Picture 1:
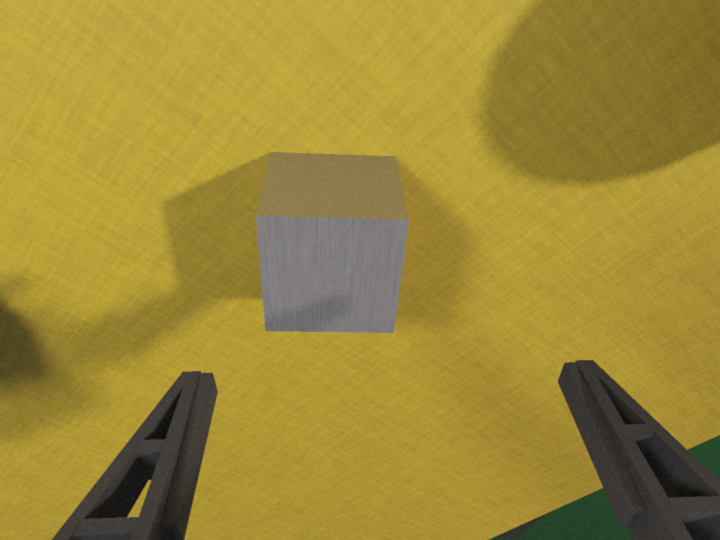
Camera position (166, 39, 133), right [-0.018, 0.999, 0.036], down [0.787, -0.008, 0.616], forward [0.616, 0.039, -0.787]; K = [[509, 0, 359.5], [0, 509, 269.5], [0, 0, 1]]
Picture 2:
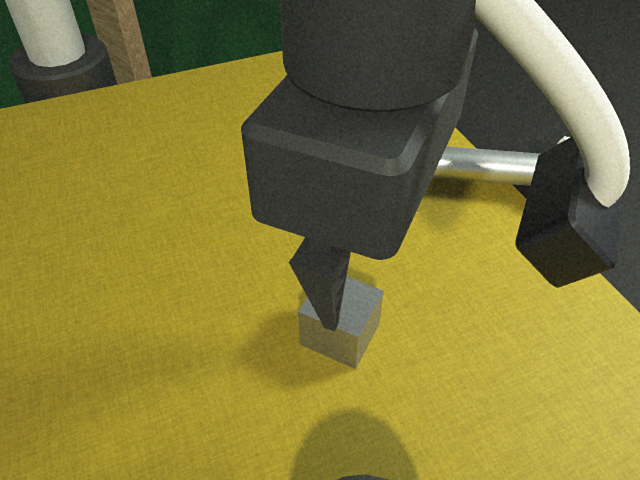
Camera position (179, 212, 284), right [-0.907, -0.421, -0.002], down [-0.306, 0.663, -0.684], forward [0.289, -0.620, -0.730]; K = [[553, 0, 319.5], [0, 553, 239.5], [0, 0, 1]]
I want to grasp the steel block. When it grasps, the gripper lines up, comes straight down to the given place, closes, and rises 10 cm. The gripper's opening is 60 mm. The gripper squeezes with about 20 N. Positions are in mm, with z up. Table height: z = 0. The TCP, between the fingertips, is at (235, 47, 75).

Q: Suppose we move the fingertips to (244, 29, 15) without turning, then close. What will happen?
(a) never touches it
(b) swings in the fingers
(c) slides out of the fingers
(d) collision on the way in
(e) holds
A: e

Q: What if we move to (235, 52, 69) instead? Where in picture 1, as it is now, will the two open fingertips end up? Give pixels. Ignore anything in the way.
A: (250, 355) and (576, 346)

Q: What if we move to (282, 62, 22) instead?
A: (320, 344) and (511, 339)
